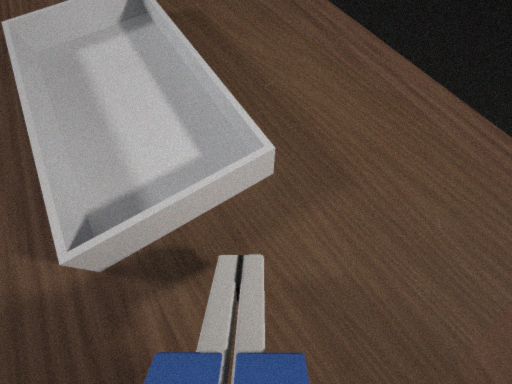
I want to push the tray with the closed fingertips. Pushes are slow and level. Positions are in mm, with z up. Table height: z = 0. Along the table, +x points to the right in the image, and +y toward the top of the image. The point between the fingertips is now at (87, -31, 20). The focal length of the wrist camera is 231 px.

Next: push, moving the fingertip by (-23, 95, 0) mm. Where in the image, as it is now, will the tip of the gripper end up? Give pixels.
(210, 108)

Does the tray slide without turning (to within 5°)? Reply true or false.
false

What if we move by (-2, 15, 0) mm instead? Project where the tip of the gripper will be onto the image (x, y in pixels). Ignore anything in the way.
(239, 231)

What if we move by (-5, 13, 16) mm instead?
(227, 225)
